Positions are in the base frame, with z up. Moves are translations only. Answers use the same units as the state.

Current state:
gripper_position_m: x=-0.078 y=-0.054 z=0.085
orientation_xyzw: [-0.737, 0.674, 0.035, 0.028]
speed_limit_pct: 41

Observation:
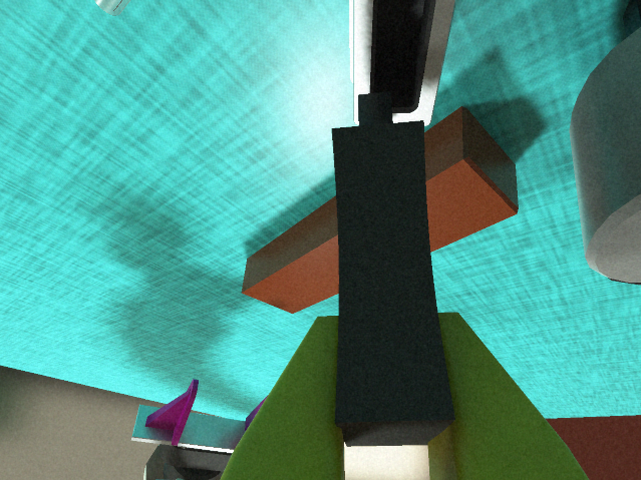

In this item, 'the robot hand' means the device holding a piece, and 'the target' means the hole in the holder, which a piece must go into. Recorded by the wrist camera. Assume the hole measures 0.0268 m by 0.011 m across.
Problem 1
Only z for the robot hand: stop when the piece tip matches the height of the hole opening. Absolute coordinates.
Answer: x=-0.078 y=-0.054 z=0.076
